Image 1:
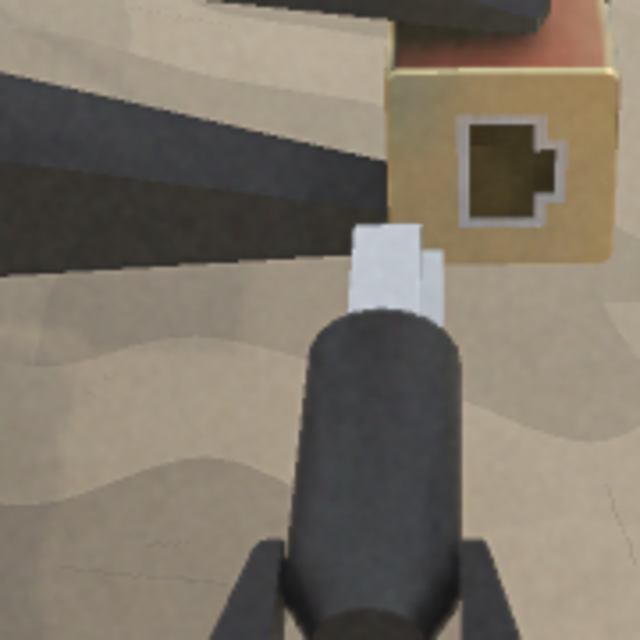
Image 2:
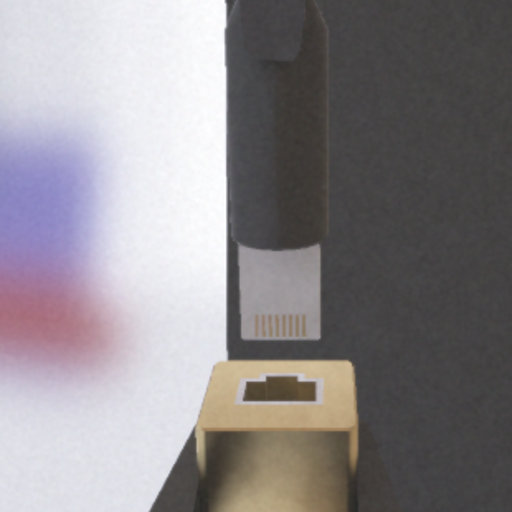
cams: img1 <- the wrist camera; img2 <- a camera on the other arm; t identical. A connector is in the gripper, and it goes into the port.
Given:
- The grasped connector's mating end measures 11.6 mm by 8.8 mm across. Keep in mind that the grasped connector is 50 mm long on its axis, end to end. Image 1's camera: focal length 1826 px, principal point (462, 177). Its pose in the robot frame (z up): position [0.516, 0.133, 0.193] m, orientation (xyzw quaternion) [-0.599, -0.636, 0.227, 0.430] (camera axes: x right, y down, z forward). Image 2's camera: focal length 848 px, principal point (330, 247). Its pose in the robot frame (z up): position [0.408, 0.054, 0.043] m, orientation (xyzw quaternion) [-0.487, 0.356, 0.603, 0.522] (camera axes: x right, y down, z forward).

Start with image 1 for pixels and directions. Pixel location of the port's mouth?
(501, 171)

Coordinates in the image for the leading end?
(389, 269)

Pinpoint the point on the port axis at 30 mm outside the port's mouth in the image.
(507, 344)

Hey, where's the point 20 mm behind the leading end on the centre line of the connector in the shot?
(382, 397)

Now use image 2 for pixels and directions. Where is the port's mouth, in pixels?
(280, 391)

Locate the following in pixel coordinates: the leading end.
(281, 331)

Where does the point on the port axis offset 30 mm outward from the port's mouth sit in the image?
(277, 222)

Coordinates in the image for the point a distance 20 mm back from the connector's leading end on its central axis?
(279, 203)

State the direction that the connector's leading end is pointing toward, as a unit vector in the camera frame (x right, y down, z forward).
[0.00, 0.95, 0.30]

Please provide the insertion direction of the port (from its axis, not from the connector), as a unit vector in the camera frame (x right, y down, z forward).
[0.00, 0.95, 0.30]

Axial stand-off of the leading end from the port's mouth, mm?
16 mm

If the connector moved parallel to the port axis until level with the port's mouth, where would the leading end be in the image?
(283, 426)

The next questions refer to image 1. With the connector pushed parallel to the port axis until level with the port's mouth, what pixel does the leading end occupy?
(394, 181)

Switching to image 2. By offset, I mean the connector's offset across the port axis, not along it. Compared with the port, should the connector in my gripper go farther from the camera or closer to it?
It should go farther from the camera.

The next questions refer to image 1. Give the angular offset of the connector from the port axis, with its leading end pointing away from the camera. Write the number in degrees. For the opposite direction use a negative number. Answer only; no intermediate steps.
0
